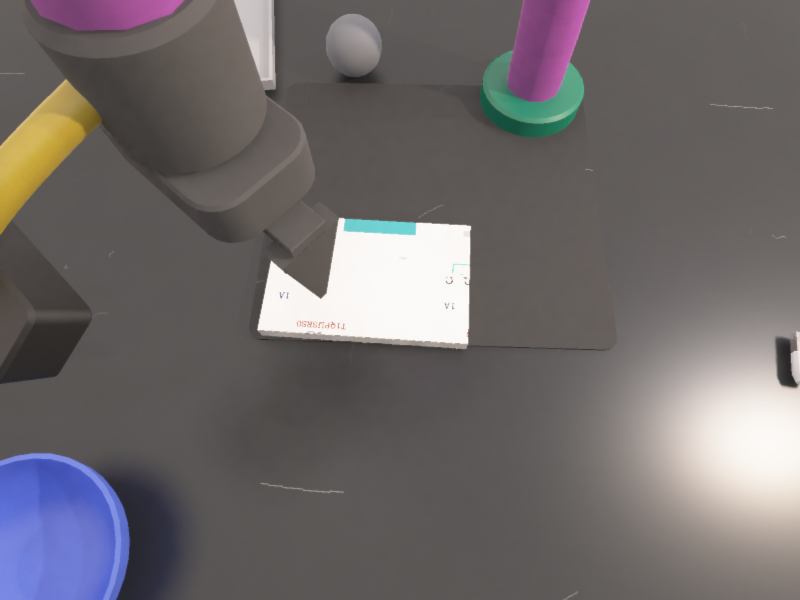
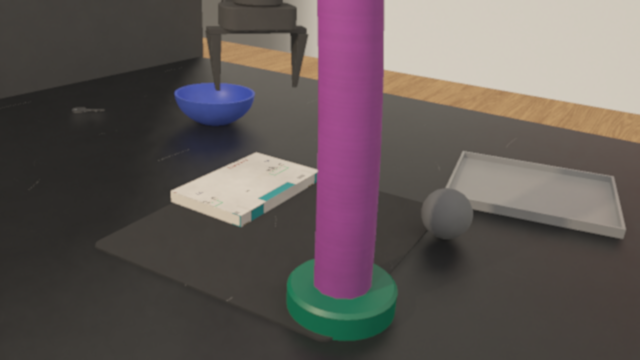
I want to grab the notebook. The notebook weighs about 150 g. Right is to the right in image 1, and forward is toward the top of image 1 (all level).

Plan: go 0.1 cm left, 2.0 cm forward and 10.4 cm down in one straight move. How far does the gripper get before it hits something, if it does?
About 9.5 cm
